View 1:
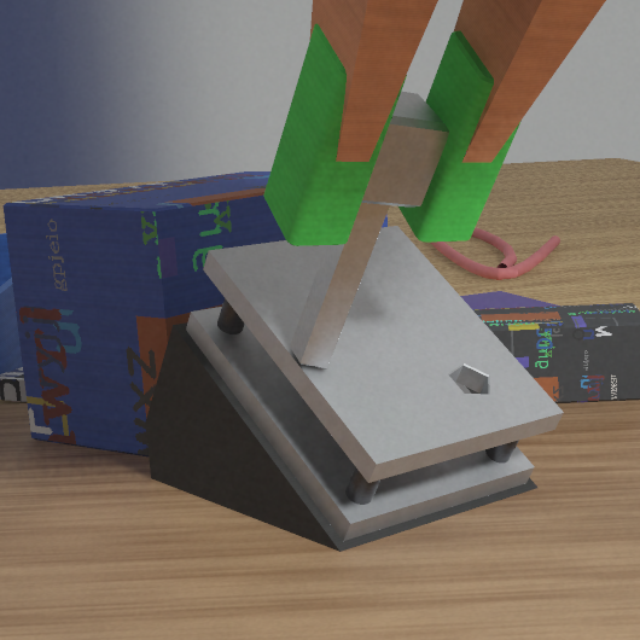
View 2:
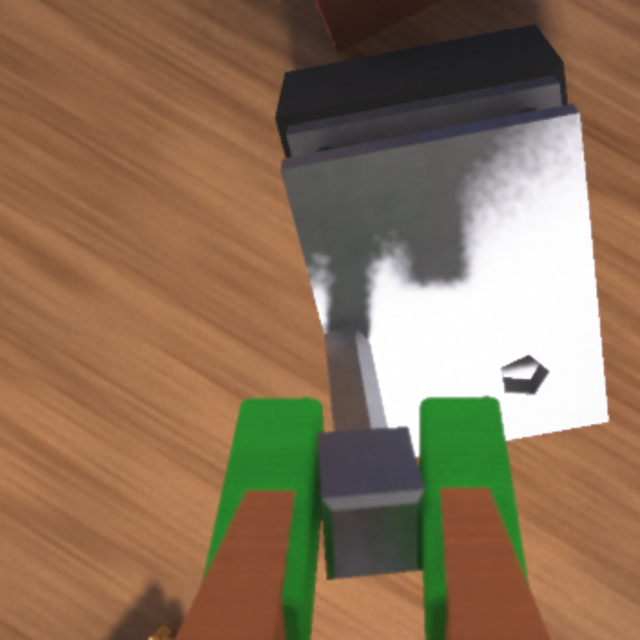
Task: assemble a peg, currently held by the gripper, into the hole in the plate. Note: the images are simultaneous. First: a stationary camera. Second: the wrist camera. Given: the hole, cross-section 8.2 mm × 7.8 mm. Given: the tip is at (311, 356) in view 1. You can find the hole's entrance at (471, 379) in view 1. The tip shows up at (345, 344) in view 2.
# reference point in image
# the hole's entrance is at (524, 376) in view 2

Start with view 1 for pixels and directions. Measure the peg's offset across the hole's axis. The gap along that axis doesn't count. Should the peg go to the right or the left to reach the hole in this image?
The right
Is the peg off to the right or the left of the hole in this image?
The left
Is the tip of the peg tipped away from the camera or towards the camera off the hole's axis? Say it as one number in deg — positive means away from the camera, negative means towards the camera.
-7
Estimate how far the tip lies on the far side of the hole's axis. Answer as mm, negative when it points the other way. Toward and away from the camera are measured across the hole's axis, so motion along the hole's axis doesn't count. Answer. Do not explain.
-12.6
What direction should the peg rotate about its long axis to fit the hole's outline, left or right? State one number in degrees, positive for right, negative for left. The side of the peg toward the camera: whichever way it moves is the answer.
+10
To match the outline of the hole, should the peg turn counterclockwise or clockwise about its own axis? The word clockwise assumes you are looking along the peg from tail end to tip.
Counterclockwise
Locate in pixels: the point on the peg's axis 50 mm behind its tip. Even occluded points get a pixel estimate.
(406, 104)
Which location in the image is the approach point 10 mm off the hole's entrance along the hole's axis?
(489, 340)
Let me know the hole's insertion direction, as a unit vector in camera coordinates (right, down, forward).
[-0.37, 0.71, 0.60]
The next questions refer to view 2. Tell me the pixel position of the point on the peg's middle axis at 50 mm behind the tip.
(375, 541)
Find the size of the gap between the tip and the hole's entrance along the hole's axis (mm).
0.6 mm
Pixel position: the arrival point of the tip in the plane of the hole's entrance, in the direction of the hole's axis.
(345, 342)
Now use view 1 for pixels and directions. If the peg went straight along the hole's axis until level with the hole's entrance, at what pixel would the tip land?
(310, 359)
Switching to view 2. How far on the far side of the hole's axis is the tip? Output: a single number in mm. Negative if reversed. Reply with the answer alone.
-11.8
